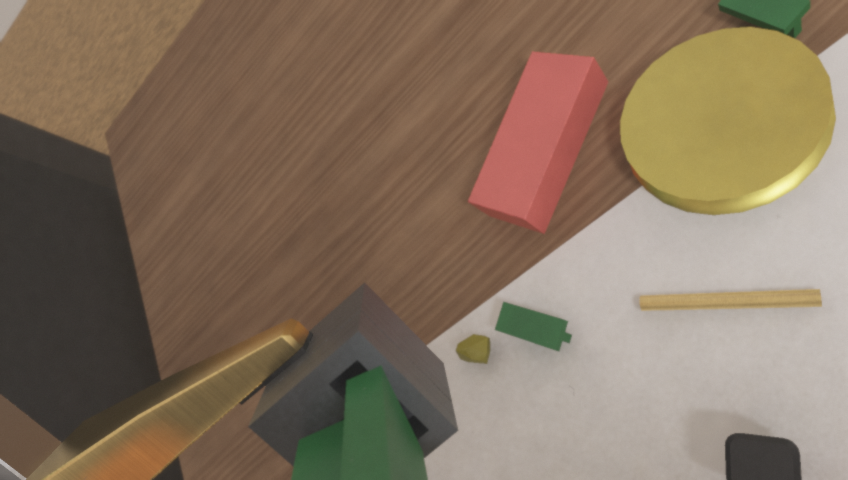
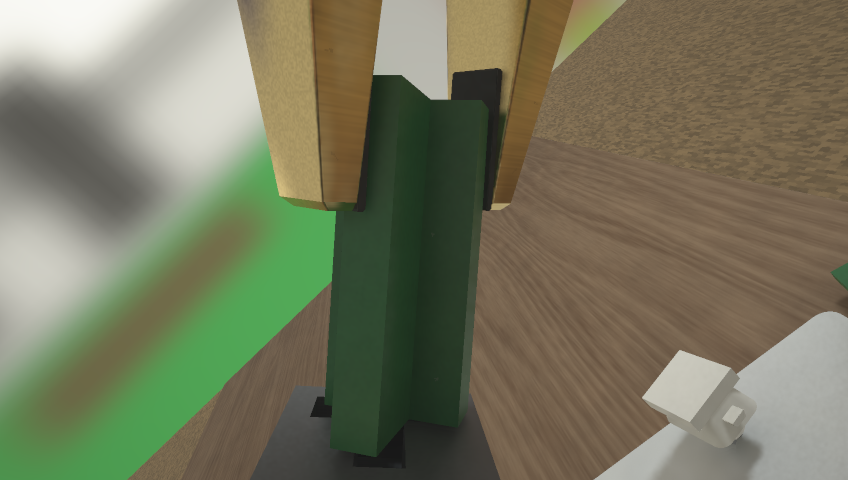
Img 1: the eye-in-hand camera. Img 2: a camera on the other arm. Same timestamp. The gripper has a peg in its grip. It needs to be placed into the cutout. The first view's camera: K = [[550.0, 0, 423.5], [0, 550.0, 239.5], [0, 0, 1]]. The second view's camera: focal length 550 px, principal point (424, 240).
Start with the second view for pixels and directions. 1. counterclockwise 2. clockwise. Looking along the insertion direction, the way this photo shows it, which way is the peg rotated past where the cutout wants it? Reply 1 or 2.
2

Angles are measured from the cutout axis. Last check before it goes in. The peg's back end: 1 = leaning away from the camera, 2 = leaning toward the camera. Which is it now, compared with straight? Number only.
1

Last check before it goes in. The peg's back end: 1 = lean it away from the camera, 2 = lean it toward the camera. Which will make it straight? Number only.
2

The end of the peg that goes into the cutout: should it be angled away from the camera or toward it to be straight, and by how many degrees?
Away from the camera, 3°
